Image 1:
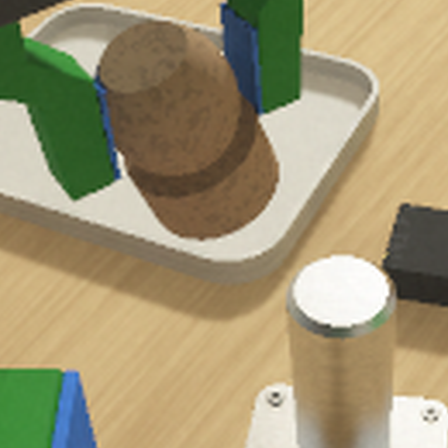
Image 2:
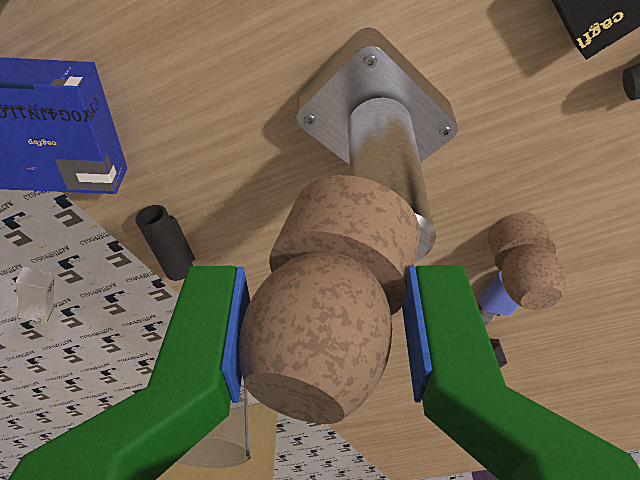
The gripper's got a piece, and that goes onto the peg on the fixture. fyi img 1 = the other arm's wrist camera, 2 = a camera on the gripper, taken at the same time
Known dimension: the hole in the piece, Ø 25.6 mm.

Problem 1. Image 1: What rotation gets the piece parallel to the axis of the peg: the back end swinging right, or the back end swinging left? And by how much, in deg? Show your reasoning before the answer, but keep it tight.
Leading end at x=214, y=184
30 mm back along its center line: x=167, y=99
If it were straight, that would be at x=201, y=75
The difference has a component of 34.5 px left
At about 4.93 px/mm, that's 34.5 / 4.93 = 7.0 mm
Its back end leans asin(7.0 / 30) = 13° that way, so its leading end points right
Answer: right, 13°
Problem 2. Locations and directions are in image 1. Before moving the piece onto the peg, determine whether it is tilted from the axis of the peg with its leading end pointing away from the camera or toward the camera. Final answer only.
away
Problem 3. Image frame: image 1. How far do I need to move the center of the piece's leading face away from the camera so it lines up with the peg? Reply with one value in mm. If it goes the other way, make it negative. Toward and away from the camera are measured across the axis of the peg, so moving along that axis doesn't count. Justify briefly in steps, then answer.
Image 1: leading end at x=214, y=184, peg at x=341, y=290
Image 2: leading end at x=355, y=224, peg at x=395, y=245
Let g be the gap along the axis, d the offset away from image 1's camera, and s the offset to the right in image 1
s ≈ -26.1 mm
In image 1 it looks 24.1 mm out along the axis: 0.67 g + 0.74 d + 0.06 s = 24.1
In image 2 it looks -6.1 mm out along the axis: 0.75 g - 0.51 d + 0.43 s = -6.1
Solving: g = 18.8 mm, d = 17.6 mm
Answer: -17.6
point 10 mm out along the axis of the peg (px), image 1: x=340, y=259
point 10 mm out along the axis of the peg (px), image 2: x=398, y=271
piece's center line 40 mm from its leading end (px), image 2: x=300, y=380
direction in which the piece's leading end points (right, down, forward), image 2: [0.29, -0.73, 0.62]
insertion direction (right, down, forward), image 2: [0.00, -0.74, 0.68]
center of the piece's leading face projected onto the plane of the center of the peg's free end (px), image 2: x=352, y=172
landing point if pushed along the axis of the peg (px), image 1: x=222, y=243
